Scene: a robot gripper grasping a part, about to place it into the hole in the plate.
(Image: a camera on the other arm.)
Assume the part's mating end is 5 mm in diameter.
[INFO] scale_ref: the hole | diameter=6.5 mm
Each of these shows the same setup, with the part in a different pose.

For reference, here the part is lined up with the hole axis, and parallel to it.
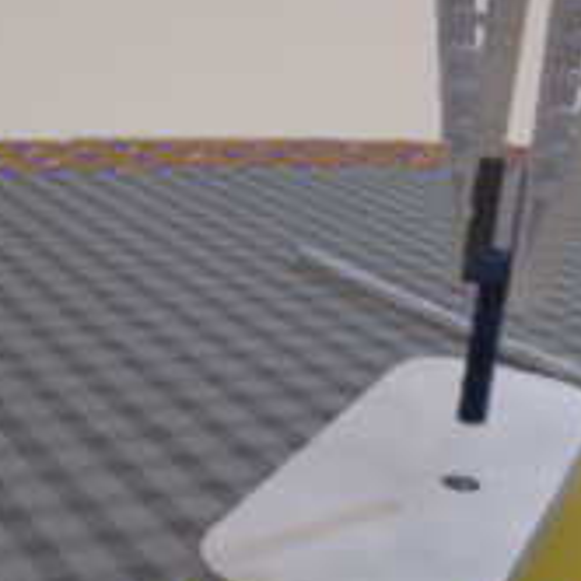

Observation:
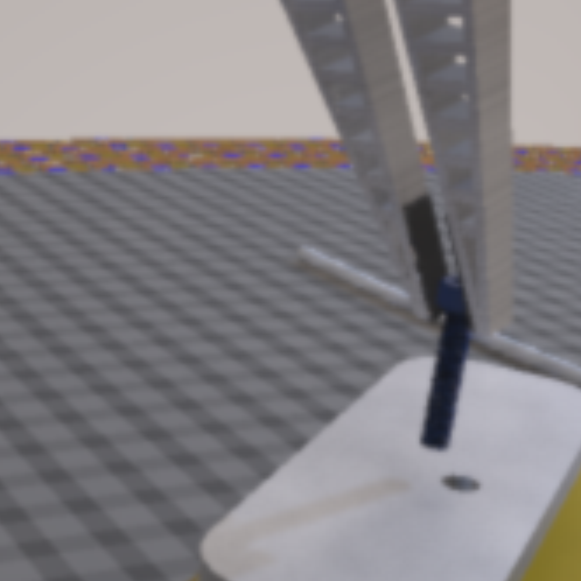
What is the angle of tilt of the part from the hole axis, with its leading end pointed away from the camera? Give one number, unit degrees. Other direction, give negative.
2
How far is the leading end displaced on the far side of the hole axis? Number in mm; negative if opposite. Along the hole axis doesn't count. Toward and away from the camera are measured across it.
1.7
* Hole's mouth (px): (460, 483)
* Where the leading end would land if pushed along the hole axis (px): (429, 474)
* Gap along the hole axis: 5.2 mm

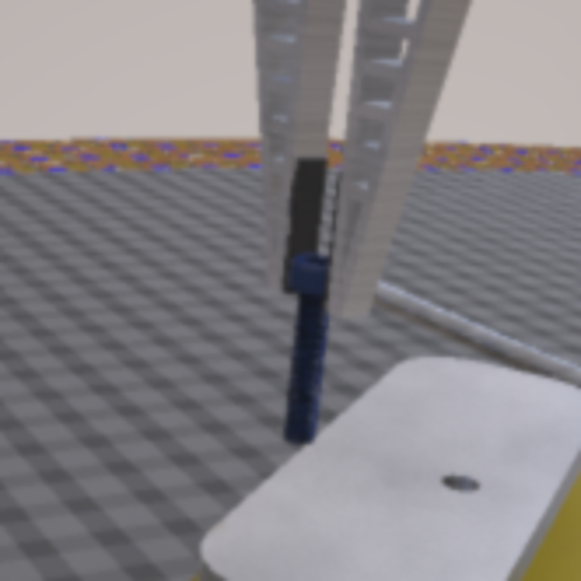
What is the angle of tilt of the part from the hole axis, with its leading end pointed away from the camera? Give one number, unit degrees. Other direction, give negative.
2
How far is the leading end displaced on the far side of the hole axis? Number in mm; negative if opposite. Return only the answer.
-15.9
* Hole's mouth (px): (460, 483)
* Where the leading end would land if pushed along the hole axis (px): (292, 500)
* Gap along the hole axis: 10.0 mm

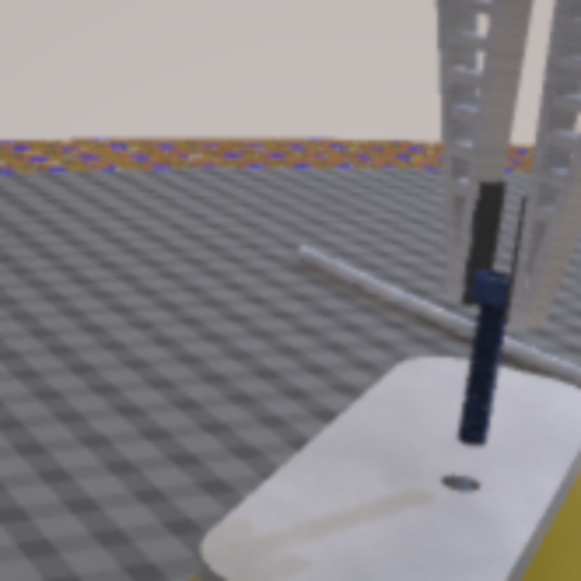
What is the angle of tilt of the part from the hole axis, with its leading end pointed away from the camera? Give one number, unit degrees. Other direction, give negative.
-1
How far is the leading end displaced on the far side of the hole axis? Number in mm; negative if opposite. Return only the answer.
1.0
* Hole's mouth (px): (460, 483)
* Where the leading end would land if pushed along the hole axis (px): (464, 481)
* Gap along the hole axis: 7.0 mm

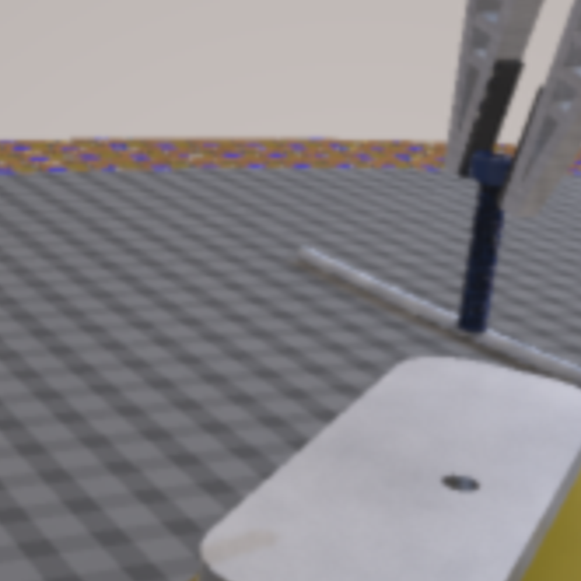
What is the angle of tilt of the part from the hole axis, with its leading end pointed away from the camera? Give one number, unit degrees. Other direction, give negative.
0
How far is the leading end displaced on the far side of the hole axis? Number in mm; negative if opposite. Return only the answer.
0.3
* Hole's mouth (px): (460, 483)
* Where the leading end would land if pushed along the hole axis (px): (446, 480)
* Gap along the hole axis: 25.5 mm

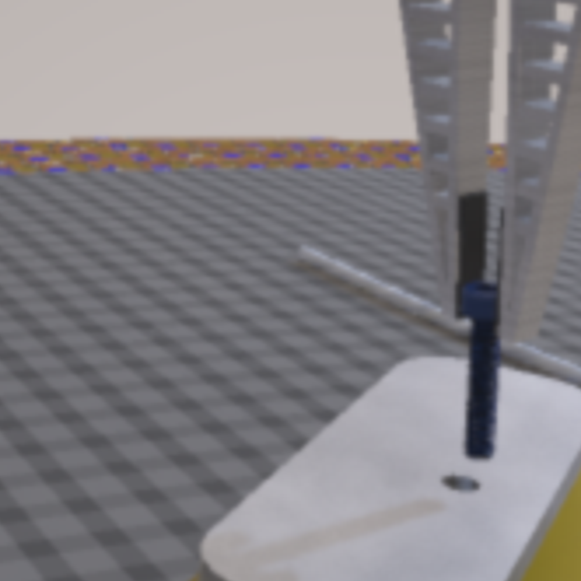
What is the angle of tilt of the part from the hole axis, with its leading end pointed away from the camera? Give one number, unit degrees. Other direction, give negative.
4
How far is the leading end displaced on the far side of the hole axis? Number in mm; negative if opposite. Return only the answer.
-2.4
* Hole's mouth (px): (460, 483)
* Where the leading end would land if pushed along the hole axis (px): (472, 491)
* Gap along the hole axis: 6.3 mm

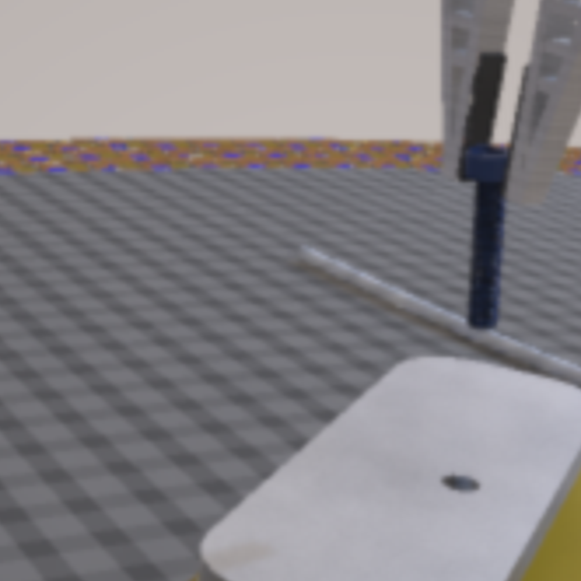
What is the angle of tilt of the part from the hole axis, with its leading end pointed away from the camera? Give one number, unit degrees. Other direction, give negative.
5
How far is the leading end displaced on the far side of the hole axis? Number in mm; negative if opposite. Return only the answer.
-1.6
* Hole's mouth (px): (460, 483)
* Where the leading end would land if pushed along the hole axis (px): (455, 486)
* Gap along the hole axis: 27.0 mm

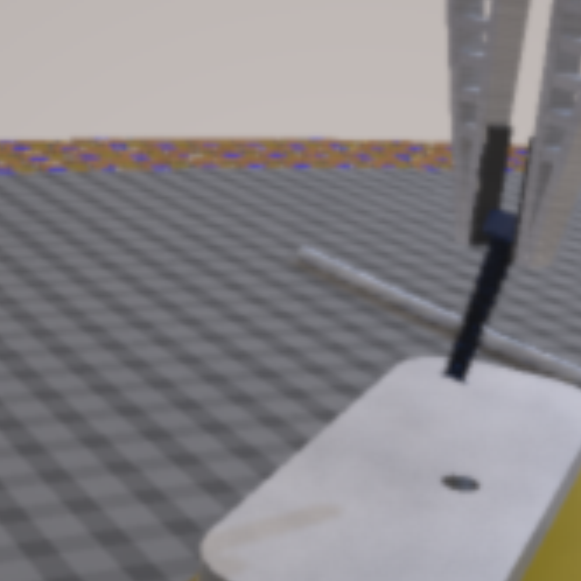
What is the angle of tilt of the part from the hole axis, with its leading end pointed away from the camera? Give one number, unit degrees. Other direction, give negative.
-19
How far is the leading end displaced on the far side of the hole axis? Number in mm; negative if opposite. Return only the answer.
1.0
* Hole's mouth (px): (460, 483)
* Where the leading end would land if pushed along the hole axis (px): (437, 477)
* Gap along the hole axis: 16.7 mm
